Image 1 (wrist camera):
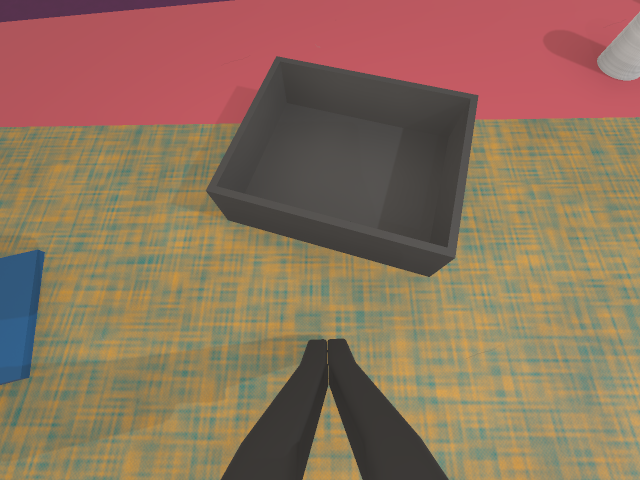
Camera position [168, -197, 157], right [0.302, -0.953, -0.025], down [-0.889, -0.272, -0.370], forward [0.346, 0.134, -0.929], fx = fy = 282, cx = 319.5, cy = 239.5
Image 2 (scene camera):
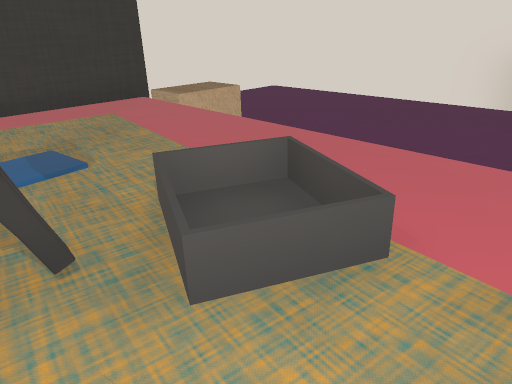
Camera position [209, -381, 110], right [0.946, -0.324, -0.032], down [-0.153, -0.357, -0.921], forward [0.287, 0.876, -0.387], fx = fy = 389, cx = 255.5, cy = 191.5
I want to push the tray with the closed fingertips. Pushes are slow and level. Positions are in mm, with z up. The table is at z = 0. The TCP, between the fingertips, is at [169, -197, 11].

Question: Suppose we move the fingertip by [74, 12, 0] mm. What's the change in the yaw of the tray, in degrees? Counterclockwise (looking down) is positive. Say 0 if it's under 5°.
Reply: 0

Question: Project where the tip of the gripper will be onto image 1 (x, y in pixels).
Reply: [344, 212]

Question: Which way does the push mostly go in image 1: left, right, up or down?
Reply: up

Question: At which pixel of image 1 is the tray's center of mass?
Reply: [347, 165]

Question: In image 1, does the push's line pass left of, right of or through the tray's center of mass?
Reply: Through it
